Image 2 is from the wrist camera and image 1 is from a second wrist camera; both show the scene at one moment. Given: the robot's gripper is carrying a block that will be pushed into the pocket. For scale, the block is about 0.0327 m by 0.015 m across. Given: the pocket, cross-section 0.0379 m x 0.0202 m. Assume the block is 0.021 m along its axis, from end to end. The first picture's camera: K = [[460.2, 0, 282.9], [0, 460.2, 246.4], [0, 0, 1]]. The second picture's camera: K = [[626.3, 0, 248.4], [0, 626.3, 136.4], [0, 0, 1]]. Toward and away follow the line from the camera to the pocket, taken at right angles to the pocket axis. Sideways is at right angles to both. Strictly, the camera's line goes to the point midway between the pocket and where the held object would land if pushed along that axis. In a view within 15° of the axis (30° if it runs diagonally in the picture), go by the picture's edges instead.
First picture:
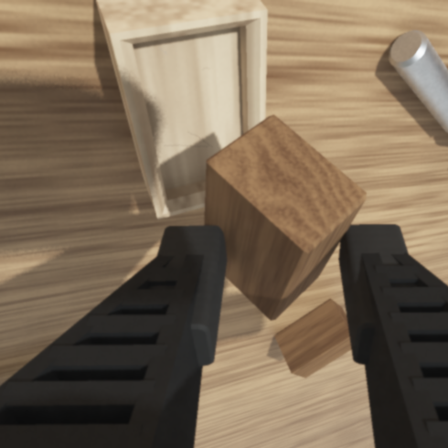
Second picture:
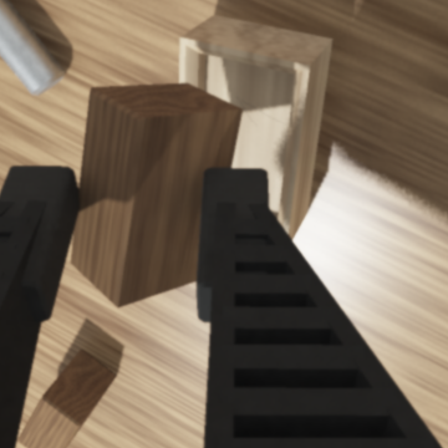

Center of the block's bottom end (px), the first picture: (231, 191)
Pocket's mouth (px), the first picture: (204, 130)
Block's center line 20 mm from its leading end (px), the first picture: (309, 263)
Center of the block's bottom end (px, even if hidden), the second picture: (201, 179)
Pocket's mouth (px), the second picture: (235, 151)
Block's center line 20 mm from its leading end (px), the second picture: (108, 197)
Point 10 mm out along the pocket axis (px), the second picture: (215, 174)
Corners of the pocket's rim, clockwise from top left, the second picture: (194, 56), (291, 78), (273, 237), (189, 211)
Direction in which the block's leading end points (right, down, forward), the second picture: [0.70, -0.09, 0.71]
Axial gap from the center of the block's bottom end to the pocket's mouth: 16 mm
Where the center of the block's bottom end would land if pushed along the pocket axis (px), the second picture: (235, 140)
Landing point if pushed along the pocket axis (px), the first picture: (206, 139)

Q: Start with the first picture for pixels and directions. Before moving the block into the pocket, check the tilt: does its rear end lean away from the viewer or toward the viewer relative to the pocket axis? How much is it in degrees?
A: Away, 20 degrees

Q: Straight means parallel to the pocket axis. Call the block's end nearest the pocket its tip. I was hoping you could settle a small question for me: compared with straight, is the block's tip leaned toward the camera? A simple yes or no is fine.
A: Yes

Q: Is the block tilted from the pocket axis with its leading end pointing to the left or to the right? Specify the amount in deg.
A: Left, 20 degrees

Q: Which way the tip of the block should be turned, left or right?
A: It should be turned to the right.

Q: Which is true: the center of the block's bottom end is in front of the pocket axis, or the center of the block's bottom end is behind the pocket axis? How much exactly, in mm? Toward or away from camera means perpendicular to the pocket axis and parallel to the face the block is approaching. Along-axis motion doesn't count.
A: Behind, 2 mm

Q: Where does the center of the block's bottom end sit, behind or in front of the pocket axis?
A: Behind
